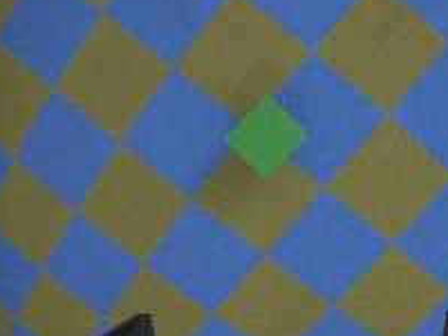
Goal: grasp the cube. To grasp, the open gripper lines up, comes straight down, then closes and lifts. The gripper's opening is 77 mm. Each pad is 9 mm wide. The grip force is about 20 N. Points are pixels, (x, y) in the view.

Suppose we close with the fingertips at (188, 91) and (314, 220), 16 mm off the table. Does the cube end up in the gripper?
Yes
